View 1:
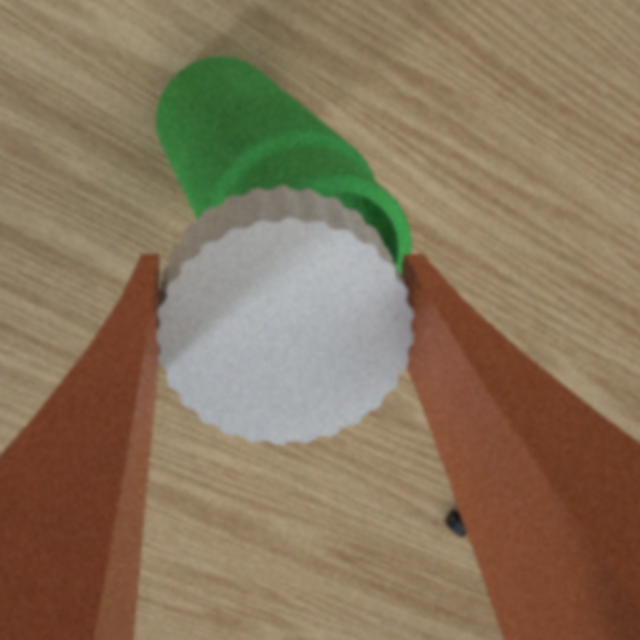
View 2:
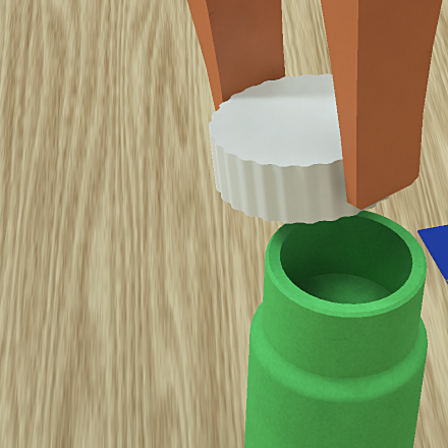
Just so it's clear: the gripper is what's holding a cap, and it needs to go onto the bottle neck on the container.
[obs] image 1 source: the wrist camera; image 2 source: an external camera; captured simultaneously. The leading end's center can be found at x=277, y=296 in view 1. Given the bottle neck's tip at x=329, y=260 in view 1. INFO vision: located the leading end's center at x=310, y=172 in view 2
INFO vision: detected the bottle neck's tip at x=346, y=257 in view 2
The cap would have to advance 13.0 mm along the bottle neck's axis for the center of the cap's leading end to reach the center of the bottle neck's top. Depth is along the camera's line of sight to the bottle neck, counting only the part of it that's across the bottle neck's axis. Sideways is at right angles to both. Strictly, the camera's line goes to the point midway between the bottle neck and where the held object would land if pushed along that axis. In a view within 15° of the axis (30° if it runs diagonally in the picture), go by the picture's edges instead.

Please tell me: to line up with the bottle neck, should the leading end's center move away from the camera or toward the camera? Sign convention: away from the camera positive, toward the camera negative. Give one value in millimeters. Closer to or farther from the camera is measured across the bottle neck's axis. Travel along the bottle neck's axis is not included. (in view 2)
-10.7

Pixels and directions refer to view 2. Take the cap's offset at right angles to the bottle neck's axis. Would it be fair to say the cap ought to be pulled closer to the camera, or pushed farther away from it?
pulled

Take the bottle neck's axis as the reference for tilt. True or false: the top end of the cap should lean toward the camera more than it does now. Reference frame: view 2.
True

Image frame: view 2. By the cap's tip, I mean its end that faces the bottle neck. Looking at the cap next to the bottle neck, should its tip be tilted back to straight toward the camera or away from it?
Its tip should be tilted back away from the camera.
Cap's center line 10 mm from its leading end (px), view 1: x=283, y=327
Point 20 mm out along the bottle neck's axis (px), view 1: x=371, y=312
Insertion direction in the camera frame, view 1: [-0.20, -0.32, 0.93]
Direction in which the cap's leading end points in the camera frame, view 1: [0.00, -0.33, 0.94]
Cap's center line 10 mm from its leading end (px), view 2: x=307, y=130
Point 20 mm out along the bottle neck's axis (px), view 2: x=353, y=182
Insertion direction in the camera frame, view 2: [-0.07, 0.82, 0.57]
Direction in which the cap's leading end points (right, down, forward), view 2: [0.07, 0.89, 0.45]
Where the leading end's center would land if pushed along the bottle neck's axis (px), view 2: x=307, y=220
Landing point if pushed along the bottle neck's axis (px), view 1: x=258, y=262

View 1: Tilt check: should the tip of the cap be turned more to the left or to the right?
left

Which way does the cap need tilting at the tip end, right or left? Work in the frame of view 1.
Left
